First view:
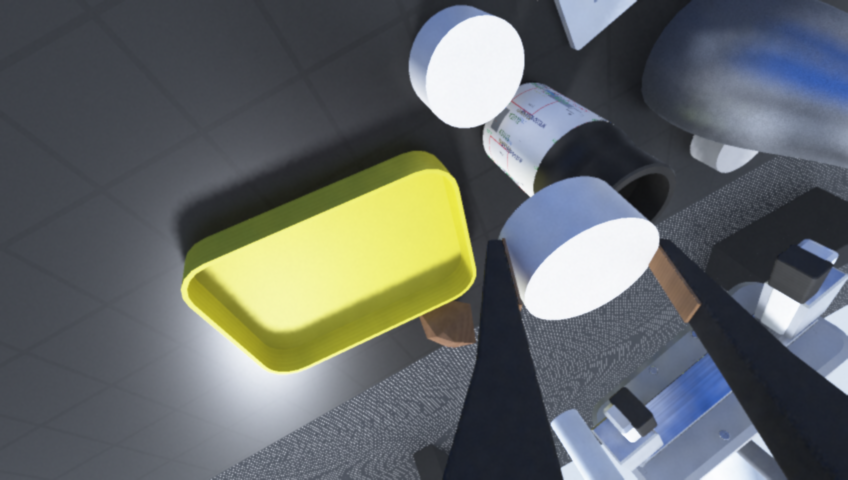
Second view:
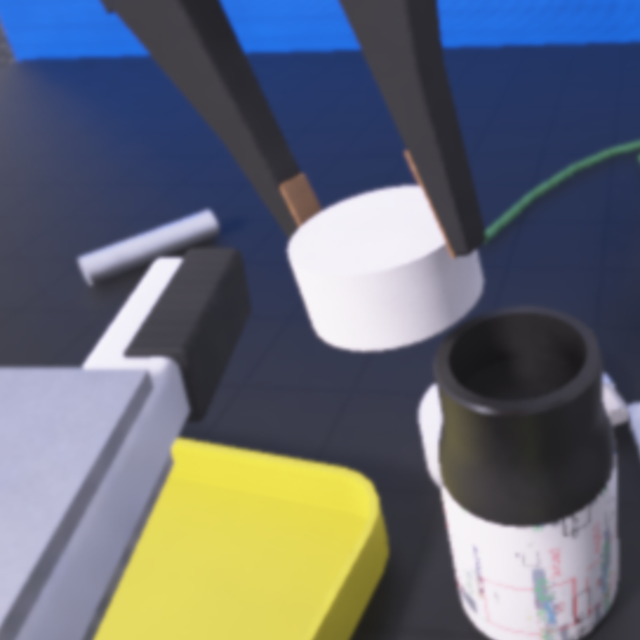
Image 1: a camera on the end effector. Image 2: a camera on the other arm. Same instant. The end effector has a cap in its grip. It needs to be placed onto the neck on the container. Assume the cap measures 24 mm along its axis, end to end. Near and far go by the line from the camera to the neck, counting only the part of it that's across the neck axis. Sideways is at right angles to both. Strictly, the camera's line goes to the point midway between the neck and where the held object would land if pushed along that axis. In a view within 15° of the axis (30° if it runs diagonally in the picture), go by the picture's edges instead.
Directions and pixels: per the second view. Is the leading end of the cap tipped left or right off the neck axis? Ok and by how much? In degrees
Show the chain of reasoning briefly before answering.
Leading end at [399, 297]
20 mm back along its center line: [382, 238]
If it were straight, that would be at [388, 238]
The difference has a component of 6.0 px left
At about 3.61 px/mm, that's 6.0 / 3.61 = 1.7 mm
Its back end leans asin(1.7 / 20) = 5° that way, so its leading end points right
Answer: 5° right

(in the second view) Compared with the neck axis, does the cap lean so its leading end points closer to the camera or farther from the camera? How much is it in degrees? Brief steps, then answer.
Leading end at [399, 297]
20 mm back along its center line: [382, 238]
If it were straight, that would be at [388, 238]
The difference has a component of 0.8 px farther from the camera
At about 1.69 px/mm, that's 0.8 / 1.69 = 0.5 mm
Its back end leans asin(0.5 / 20) = 1° that way, so its leading end points closer to the camera
Answer: 1° closer

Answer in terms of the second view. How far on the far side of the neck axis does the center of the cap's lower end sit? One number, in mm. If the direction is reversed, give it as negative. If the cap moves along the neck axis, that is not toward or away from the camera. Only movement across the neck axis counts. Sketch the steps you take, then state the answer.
The second view: leading end at [399, 297], neck at [517, 353]
The first view: leading end at [555, 230], neck at [632, 210]
Let g be the gap along the axis, d the offset away from the second view's camera, and s the offset to the right in the second view
s ≈ -30.3 mm
In the second view it looks 19.6 mm out along the axis: 0.78 g + 0.62 d + 0.06 s = 19.6
In the first view it looks -14.8 mm out along the axis: 0.87 g - 0.48 d + 0.11 s = -14.8
Solving: g = 3.5 mm, d = 30.2 mm
Answer: 30.2
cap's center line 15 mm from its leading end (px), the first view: [577, 257]
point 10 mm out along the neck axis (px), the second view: [514, 322]
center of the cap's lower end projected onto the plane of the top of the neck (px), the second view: [401, 306]
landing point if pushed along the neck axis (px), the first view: [550, 225]
